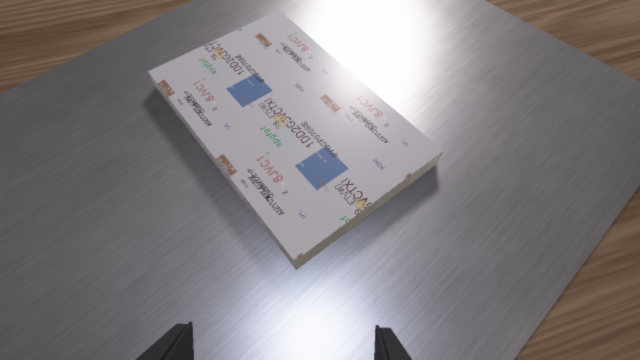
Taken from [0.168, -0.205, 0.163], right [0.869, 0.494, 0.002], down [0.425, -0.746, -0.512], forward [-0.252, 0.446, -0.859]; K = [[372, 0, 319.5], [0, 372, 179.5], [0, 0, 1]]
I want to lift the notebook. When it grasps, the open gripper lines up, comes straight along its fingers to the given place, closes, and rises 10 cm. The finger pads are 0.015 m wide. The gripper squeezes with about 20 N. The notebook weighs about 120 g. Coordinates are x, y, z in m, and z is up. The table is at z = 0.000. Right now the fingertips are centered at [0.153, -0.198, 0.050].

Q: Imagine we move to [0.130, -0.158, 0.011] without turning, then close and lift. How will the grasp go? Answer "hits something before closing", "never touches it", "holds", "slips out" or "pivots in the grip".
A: slips out
